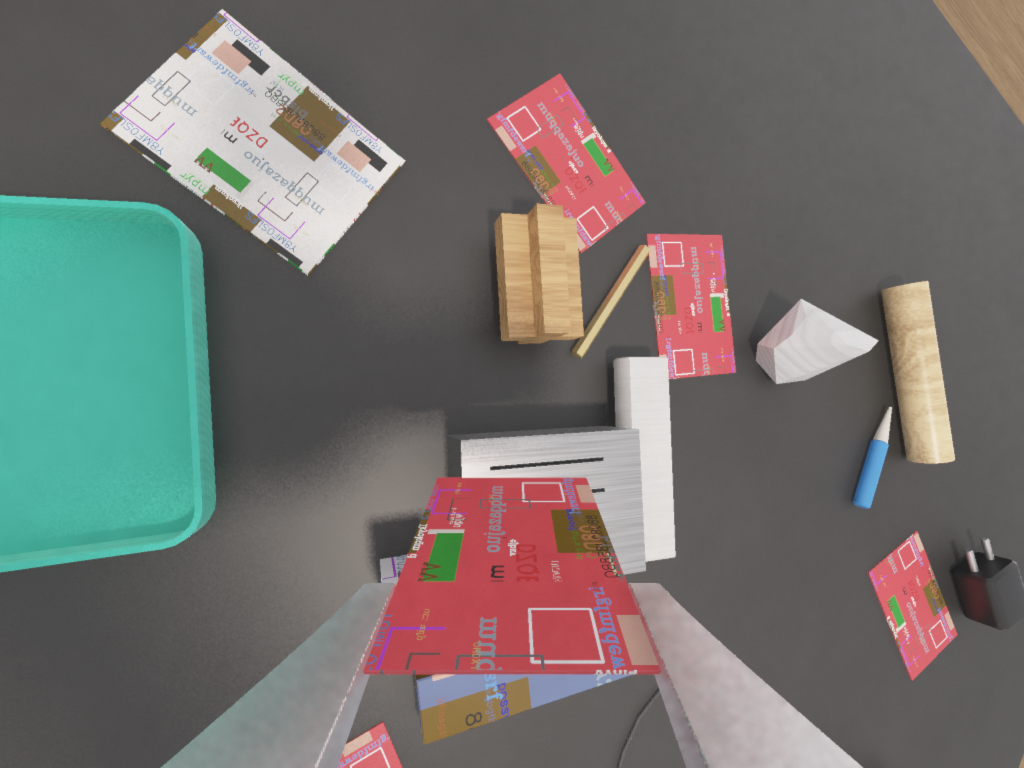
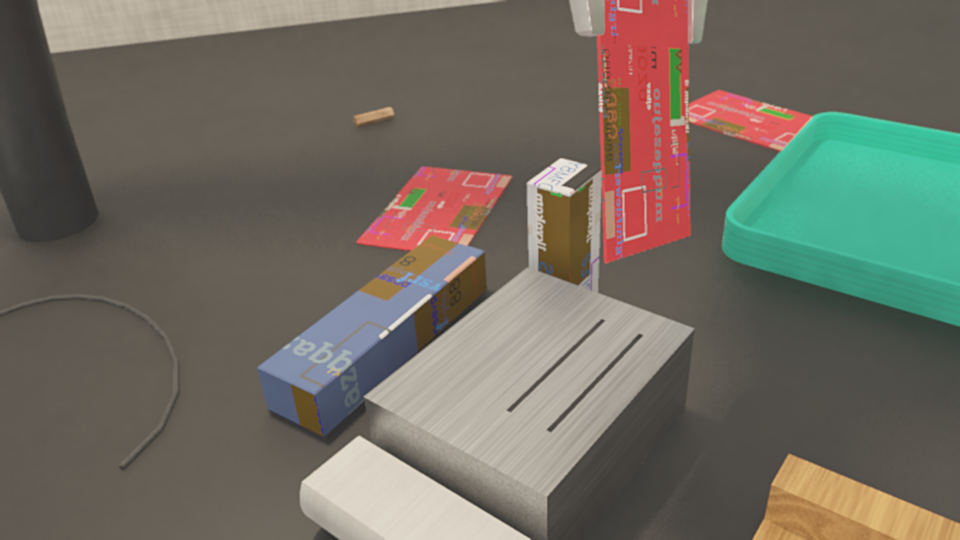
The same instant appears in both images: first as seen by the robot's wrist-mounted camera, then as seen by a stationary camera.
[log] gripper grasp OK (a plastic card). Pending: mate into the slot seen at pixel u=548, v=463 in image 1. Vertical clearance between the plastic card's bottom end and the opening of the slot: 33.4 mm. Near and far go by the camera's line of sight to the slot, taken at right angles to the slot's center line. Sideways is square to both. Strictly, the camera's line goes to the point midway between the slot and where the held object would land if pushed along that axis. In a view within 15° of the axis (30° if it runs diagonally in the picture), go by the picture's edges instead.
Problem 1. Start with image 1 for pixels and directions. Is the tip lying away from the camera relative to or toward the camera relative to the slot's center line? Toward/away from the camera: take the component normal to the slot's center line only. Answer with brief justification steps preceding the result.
Image 1: tip at (511, 478), slot at (548, 463)
Image 2: tip at (650, 248), slot at (598, 379)
Let g be the gap along the axis, d the offset away from image 1's camera, and s the offset downward in image 1
s ≈ 10.8 mm
In image 1 it looks -11.3 mm out along the axis: 0.39 g + 0.92 d - 0.06 s = -11.3
In image 2 it looks 40.9 mm out along the axis: 0.76 g - 0.38 d + 0.53 s = 40.9
Solving: g = 33.4 mm, d = -25.7 mm
Final answer: Toward
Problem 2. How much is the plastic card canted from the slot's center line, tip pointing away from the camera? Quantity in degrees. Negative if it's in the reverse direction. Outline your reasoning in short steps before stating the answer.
Tip at (511, 478)
50 mm back along its center line: (511, 558)
If it were straight, that would be at (569, 507)
The difference has a component of 30.4 px toward the camera
At about 3.55 px/mm, that's 30.4 / 3.55 = 8.6 mm
Its rear end leans asin(8.6 / 50) = 10° that way, so its tip points away from the camera
Final answer: 10
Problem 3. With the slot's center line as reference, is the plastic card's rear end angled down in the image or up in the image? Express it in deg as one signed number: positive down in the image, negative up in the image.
20
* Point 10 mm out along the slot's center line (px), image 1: (557, 466)
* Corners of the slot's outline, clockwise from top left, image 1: (491, 466), (602, 457), (602, 461), (491, 470)
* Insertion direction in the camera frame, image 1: [-0.30, 0.04, 0.95]
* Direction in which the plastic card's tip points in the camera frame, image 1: [0.00, -0.21, 0.98]
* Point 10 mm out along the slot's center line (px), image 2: (599, 354)
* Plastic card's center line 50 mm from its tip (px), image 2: (647, 82)
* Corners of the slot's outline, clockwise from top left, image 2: (638, 334), (643, 335), (552, 431), (546, 429)
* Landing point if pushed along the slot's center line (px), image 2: (644, 334)
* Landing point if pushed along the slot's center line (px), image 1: (488, 466)
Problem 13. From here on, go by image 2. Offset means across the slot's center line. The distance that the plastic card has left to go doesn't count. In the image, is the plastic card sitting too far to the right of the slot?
Yes
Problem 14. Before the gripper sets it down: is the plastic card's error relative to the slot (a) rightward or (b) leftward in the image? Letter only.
a
